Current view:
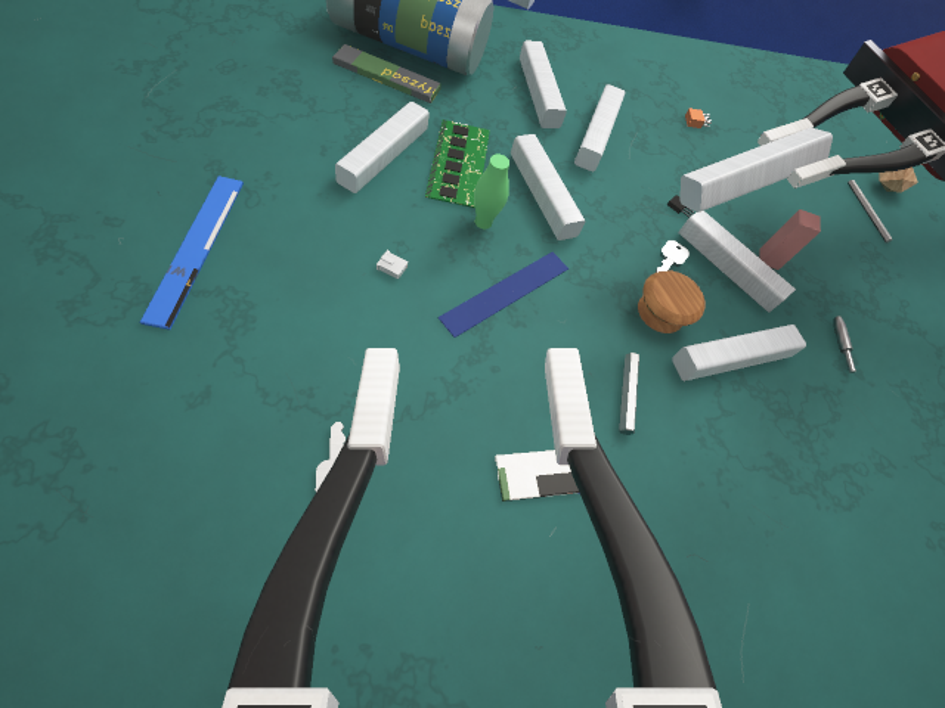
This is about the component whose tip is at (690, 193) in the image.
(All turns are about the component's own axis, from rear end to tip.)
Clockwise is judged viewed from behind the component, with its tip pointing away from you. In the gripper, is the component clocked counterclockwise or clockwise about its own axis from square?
Clockwise
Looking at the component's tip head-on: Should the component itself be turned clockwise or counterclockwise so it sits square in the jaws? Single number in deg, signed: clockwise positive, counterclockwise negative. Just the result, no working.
28
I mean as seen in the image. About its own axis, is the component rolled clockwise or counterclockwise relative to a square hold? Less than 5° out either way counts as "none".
Counterclockwise
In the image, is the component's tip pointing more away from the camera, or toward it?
Toward
